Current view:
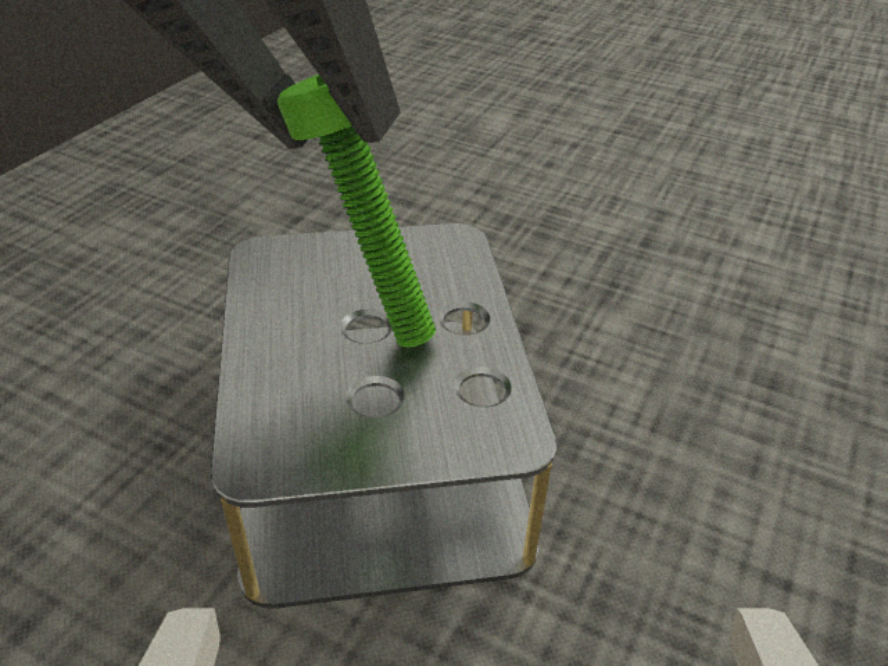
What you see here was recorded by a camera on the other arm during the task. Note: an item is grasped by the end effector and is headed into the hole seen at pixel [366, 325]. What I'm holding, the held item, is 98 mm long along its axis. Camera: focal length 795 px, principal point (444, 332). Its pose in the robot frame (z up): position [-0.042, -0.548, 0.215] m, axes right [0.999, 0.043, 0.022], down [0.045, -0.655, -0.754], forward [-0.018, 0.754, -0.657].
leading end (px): (416, 336)
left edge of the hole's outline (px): (345, 326)
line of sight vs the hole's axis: 50 deg
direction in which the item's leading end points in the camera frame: [0.30, 0.83, 0.47]
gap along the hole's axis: 3 mm
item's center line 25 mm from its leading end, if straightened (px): (416, 283)
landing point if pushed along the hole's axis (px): (416, 341)
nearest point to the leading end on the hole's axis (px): (366, 320)

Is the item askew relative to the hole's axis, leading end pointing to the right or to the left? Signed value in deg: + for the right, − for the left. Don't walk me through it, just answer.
18

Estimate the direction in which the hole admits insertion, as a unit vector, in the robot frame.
[0.00, 0.00, -1.00]

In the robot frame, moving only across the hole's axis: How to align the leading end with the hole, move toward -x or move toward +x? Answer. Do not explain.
-x

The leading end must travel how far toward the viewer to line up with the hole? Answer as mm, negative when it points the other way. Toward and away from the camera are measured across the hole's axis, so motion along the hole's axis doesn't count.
-10

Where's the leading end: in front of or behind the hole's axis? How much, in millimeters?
10 mm in front

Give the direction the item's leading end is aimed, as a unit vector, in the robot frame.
[0.33, -0.18, -0.93]

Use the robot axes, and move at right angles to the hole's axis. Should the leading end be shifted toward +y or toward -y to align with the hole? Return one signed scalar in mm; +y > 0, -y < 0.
8

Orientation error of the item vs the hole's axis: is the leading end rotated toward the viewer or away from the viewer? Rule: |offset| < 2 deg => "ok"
toward

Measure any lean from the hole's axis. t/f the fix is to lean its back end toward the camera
true
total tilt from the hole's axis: 22 deg
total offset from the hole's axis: 21 mm
